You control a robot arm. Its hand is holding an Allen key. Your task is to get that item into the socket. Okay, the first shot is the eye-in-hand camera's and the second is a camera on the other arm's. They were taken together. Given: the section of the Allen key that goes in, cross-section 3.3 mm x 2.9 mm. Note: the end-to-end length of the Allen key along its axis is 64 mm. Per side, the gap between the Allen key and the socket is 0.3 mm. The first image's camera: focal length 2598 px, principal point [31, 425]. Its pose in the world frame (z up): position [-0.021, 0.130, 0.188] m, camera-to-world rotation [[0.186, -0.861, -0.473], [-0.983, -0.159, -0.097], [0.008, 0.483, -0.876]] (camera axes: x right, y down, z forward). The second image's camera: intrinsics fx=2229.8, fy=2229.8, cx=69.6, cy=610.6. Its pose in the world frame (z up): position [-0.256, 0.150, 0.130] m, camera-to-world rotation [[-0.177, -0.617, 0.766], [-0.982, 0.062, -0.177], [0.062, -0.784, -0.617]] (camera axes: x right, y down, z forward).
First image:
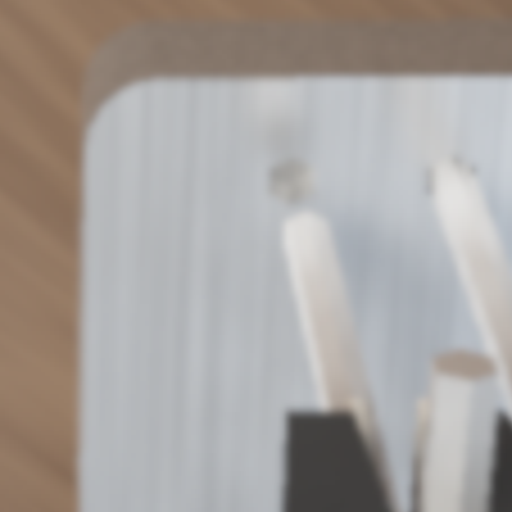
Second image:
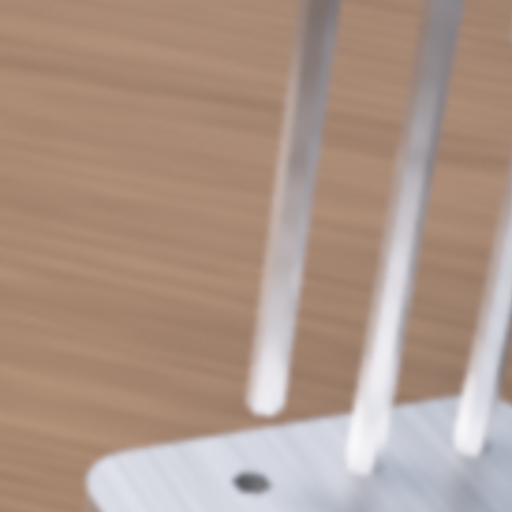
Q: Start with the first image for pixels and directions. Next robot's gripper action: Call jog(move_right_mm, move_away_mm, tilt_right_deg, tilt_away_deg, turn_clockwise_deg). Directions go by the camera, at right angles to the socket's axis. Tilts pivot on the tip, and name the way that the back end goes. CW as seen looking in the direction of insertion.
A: jog(-0.1, -0.1, 0, 0, 0)
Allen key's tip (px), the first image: [305, 231]
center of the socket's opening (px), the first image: [292, 181]
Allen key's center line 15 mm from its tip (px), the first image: [328, 326]
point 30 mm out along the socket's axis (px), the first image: [337, 371]
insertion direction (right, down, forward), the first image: [-0.01, -0.48, 0.88]
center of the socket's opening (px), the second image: [251, 483]
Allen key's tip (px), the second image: [264, 406]
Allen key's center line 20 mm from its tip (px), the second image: [291, 210]
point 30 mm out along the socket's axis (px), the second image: [291, 194]
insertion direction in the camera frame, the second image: [-0.06, 0.78, 0.62]
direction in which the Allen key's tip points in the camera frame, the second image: [-0.06, 0.78, 0.62]
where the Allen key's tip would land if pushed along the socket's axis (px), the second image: [253, 483]
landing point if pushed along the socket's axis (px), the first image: [294, 182]
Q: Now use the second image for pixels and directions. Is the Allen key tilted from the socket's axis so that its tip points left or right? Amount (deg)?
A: 0°
